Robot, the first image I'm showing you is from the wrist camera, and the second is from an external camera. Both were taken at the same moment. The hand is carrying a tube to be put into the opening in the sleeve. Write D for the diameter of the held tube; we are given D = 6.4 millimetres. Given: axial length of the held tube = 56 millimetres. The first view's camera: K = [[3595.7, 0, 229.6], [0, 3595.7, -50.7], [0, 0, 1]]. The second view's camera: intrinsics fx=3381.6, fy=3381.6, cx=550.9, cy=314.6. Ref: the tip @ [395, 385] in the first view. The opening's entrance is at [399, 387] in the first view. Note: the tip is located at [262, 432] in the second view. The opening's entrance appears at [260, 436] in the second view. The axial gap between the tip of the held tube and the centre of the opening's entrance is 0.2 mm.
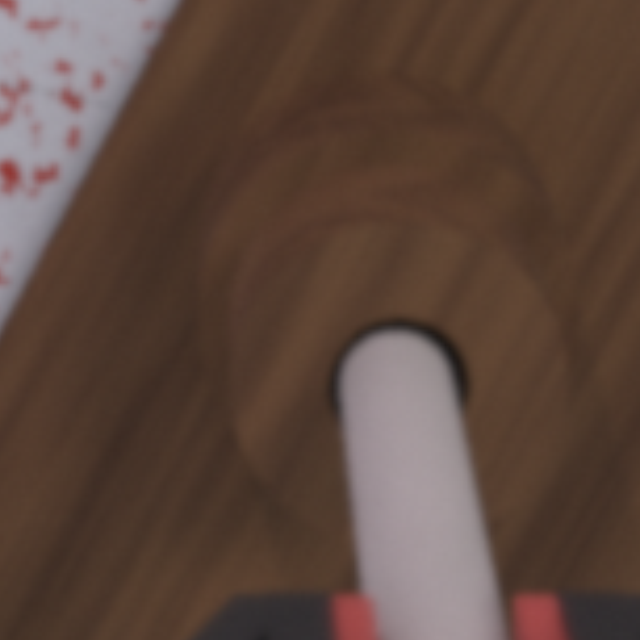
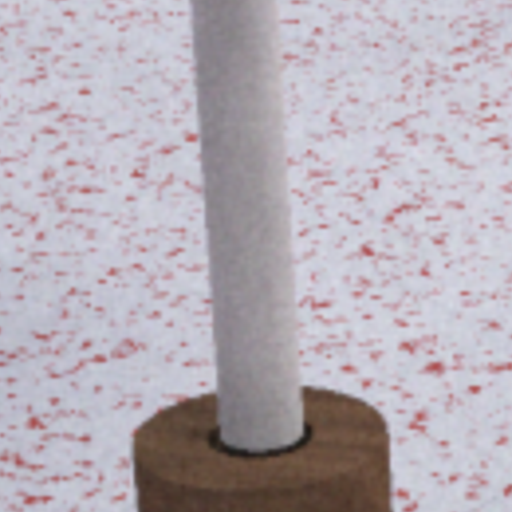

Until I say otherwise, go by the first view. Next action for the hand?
It's lined up and straight, so push it straight in.
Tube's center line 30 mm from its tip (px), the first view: [424, 564]
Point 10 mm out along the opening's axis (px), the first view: [407, 441]
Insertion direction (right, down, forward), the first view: [0.00, -0.18, 0.98]
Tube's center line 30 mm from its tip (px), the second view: [238, 60]
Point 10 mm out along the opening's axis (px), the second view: [252, 315]
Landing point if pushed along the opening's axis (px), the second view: [262, 434]
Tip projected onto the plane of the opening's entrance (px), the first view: [395, 384]

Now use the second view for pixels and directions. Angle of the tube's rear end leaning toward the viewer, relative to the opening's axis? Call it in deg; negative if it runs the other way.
0
